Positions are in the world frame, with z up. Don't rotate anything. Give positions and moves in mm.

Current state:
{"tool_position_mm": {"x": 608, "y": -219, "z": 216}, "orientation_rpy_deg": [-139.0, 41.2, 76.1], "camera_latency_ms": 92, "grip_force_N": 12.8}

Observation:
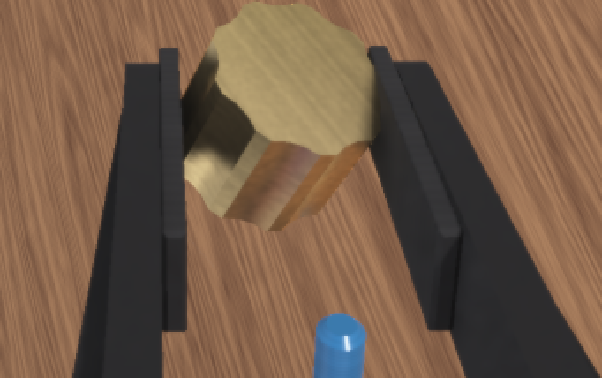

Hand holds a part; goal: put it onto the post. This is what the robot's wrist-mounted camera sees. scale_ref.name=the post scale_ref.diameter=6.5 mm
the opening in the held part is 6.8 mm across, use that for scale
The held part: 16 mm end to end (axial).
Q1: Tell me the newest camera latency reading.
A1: 92 ms

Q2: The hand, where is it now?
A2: {"x": 608, "y": -219, "z": 216}
